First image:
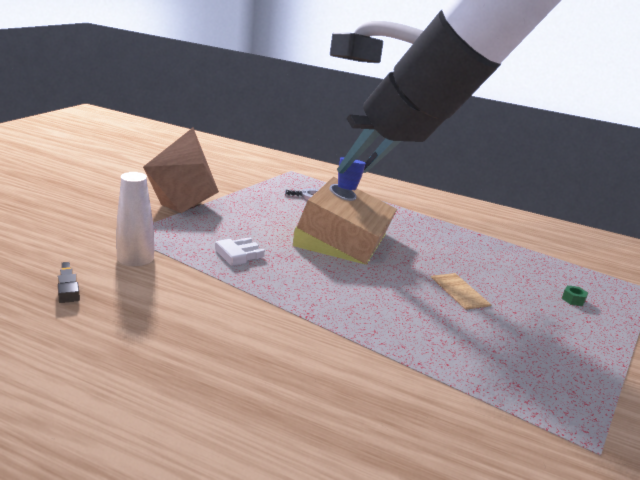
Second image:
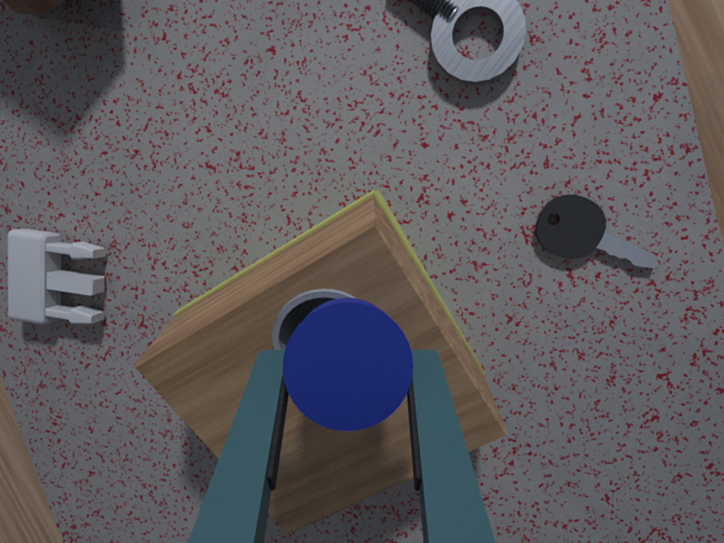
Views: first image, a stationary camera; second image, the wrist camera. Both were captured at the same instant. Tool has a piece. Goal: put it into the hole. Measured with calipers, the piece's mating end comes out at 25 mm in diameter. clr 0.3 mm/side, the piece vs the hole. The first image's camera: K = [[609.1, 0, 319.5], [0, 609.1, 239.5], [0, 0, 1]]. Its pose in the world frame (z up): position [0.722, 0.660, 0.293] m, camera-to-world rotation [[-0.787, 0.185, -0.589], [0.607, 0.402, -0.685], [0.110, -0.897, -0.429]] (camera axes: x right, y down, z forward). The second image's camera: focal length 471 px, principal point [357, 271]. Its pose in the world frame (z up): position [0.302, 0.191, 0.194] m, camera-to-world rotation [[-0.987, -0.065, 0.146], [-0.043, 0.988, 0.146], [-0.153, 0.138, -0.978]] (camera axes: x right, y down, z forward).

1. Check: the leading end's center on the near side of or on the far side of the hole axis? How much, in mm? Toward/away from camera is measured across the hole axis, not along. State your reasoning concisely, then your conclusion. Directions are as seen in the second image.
The second image: leading end at [346, 338], hole at [325, 340]
The first image: leading end at [347, 187], hole at [343, 191]
Let g be the gap along the axis, d the offset away from the second image's camera, and s the offset to the right in the second image
s ≈ 5.4 mm
In the second image it looks -1.3 mm out along the axis: 0.5 g + 0.87 d - 0.04 s = -1.3
In the first image it looks 5.2 mm out along the axis: 0.92 g - 0.29 d + 0.27 s = 5.2
Solving: g = 3.1 mm, d = -3.0 mm
Answer: Near side, 3.0 mm
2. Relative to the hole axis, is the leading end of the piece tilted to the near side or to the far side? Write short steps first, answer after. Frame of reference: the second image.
Leading end at [346, 338]
20 mm back along its center line: [347, 357]
If it were straight, that would be at [343, 382]
The difference has a component of 23.5 px to the near side
At about 3.87 px/mm, that's 23.5 / 3.87 = 6.1 mm
Its rear end leans asin(6.1 / 20) = 18° that way, so its leading end points to the far side
Answer: Far side
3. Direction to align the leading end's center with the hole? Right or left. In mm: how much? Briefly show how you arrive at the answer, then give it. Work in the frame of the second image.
Leading end at [346, 338], hole at [325, 340]
Gap along the axis ≈ 3.1 mm
Pushed straight in, it lands at [347, 332]
Its miss has a component of 20.2 px right
Scale that way ≈ 3.71 px/mm
Offset = 20.2 / 3.71 = 5.4 mm
Answer: Left, 5.4 mm
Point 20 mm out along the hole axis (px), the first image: [350, 174]
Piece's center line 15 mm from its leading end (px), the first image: [350, 173]
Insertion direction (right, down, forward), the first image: [-0.35, 0.80, 0.48]
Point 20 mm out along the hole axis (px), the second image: [319, 383]
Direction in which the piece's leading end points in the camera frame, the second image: [-0.03, -0.06, 1.00]
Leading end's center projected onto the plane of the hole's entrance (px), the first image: [345, 190]
